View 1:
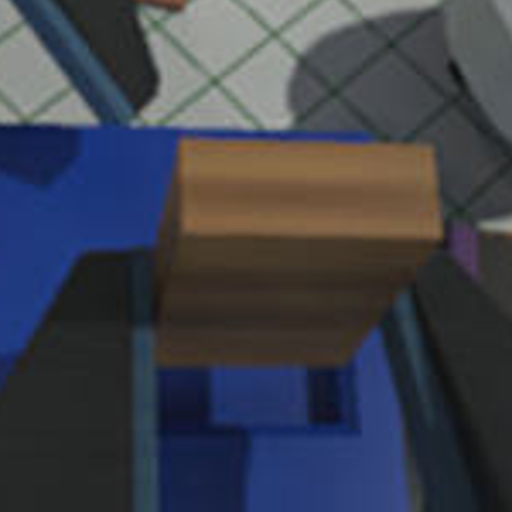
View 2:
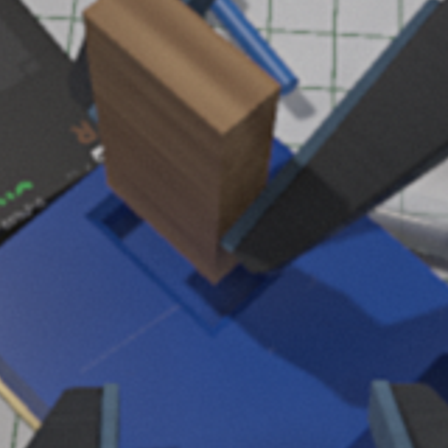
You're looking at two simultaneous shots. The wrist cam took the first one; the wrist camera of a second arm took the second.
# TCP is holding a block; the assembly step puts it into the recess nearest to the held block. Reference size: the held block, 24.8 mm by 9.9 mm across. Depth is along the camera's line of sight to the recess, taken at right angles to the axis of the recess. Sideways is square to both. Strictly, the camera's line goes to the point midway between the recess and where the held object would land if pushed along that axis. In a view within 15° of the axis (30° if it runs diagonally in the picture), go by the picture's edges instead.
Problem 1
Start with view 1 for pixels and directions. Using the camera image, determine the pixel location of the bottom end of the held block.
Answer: (243, 328)

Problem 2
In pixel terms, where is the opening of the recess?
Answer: (236, 370)

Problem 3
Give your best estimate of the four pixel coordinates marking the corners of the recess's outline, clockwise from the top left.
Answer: (129, 320), (337, 323), (345, 421), (130, 421)

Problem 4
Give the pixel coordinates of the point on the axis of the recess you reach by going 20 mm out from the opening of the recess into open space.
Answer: (261, 321)

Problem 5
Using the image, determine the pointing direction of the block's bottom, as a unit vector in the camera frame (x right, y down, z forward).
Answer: [-0.12, 0.41, 0.90]

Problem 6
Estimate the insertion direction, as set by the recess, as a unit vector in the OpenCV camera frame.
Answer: [-0.11, 0.42, 0.90]

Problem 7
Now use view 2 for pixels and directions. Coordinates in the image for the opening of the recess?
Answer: (183, 243)

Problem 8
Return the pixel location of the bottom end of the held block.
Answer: (181, 215)

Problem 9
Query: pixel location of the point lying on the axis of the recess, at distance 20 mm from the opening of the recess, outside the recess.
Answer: (182, 185)

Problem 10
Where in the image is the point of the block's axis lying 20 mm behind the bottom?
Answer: (180, 147)

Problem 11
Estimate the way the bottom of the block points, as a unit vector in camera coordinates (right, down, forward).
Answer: [0.00, 0.36, 0.93]

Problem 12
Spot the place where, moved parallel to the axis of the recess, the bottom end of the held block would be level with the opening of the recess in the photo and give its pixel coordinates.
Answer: (182, 252)

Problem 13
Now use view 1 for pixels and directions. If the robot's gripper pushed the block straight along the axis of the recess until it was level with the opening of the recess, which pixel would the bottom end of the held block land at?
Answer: (228, 361)

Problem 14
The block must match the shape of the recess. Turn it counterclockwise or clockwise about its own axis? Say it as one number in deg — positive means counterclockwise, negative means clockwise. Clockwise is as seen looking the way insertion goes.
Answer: 0

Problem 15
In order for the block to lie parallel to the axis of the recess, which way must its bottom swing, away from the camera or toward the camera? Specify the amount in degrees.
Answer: 0°

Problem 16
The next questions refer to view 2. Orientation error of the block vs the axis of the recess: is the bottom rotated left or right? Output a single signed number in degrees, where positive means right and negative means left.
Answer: 0

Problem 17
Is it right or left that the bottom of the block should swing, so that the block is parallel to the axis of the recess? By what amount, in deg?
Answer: 0°
